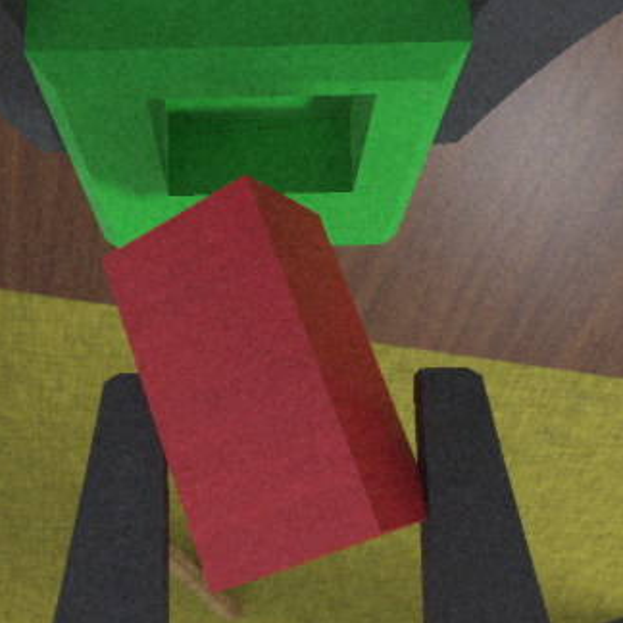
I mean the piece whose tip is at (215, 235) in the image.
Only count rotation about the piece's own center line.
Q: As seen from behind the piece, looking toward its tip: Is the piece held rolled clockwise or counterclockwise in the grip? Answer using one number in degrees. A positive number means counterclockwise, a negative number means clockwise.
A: 28

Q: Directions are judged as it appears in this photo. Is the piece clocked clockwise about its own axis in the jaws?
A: No
